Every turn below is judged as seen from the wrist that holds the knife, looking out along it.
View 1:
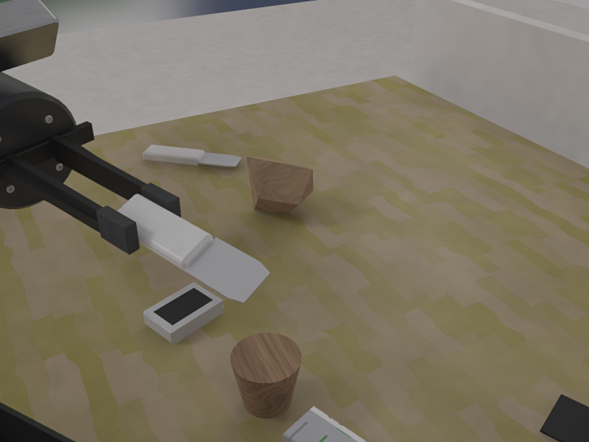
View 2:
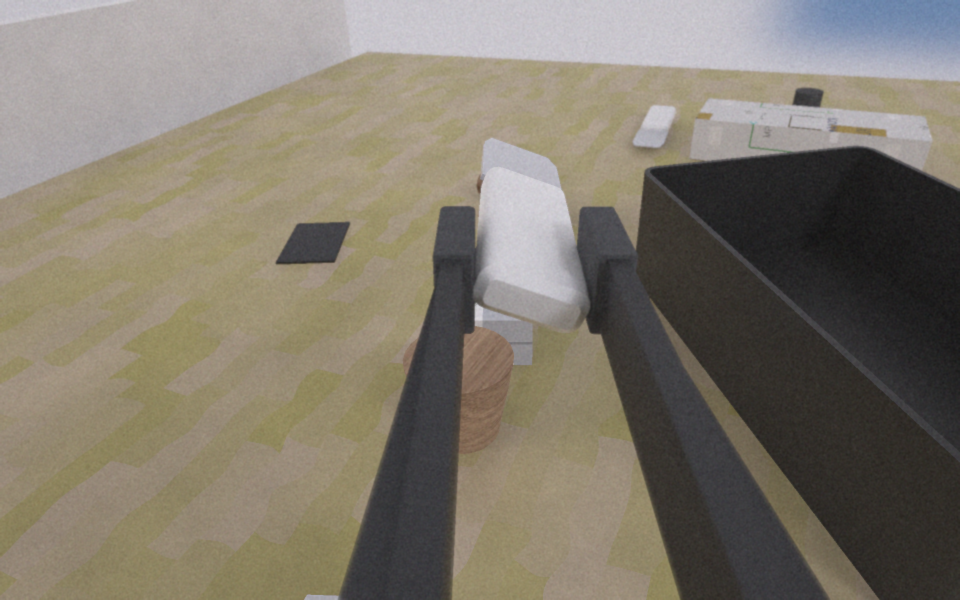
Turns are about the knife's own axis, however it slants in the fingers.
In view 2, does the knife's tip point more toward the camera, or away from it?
Away

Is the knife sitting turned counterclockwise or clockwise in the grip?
Clockwise

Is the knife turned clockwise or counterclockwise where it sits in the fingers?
Clockwise
